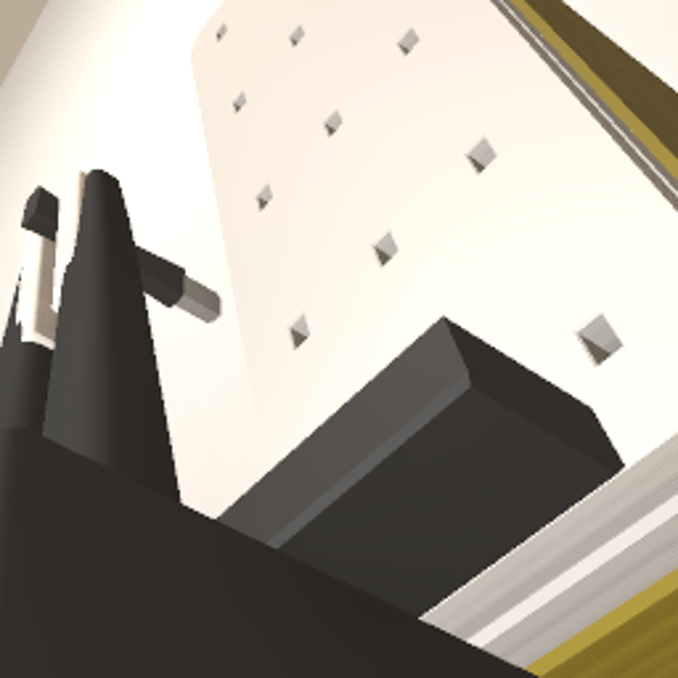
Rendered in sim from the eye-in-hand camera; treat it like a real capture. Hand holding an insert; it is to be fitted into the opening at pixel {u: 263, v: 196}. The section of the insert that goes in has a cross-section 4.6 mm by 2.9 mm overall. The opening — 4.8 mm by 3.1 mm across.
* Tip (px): [217, 310]
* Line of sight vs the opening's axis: 64°
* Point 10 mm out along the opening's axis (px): [218, 168]
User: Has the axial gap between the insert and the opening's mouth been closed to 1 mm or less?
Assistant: Yes
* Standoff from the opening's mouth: 0.1 mm
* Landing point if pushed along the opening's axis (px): [217, 311]
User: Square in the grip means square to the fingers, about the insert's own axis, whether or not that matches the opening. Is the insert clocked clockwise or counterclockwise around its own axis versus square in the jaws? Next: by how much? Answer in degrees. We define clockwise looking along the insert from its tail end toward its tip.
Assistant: Unclear from this view: somewhere between 42° clockwise and 3° counterclockwise. A closer look or another angle would help.
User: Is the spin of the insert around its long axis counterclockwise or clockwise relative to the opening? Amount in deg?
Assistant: Unclear from this view: probably between 20° clockwise and 24° counterclockwise. I'd look again from closer, or from another side.
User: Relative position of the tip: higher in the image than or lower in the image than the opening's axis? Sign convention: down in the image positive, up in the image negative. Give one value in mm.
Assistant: 20.6
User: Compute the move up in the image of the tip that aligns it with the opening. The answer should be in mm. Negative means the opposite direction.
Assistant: 20.6
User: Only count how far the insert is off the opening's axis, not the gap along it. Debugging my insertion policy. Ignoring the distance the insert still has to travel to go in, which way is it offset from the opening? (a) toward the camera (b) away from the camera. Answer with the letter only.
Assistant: a
